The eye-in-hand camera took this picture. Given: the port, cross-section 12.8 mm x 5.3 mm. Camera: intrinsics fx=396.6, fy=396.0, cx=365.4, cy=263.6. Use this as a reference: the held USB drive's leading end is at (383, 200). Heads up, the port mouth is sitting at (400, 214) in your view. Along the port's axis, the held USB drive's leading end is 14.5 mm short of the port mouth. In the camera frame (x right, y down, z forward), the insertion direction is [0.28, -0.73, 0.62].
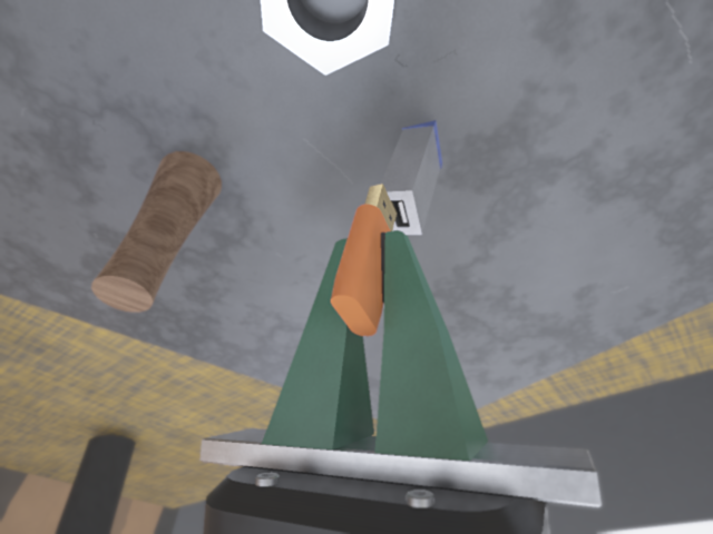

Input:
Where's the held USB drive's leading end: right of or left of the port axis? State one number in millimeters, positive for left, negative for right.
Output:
6.7
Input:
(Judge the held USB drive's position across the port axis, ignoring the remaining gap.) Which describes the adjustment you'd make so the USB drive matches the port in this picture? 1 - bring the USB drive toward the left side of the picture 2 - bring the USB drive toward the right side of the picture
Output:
2
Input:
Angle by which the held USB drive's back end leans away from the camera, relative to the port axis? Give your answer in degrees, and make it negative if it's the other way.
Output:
-1
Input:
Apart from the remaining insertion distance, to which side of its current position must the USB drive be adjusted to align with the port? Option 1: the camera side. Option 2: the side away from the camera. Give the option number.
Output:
2
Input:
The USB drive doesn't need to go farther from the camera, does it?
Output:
Yes, it does.
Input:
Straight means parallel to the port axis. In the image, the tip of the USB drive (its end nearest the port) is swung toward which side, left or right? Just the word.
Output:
left
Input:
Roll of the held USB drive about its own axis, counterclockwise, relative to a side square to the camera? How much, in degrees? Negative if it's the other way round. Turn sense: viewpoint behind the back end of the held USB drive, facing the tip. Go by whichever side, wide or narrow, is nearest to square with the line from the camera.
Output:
32
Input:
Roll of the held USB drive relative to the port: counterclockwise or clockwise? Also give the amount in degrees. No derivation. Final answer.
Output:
Counterclockwise, 7 degrees
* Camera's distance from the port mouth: 14.5 cm
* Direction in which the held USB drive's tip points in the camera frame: [0.19, -0.75, 0.64]
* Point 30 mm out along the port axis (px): (378, 276)
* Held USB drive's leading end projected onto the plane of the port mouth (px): (394, 172)
